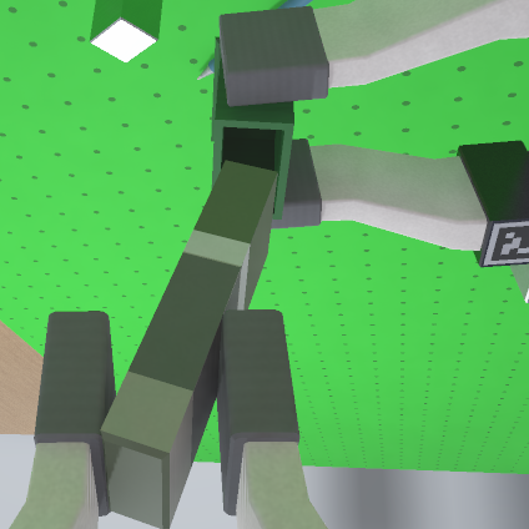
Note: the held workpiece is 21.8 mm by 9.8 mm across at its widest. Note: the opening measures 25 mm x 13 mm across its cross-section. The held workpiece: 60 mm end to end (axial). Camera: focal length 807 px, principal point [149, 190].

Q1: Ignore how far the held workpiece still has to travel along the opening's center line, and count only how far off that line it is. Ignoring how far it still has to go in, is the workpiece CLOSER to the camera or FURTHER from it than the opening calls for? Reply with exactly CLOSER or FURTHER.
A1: CLOSER

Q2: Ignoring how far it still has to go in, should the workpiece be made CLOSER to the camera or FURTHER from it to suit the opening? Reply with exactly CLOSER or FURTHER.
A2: FURTHER

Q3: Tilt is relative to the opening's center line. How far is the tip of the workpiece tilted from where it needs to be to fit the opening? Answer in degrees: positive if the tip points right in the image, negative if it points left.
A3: +13.9°
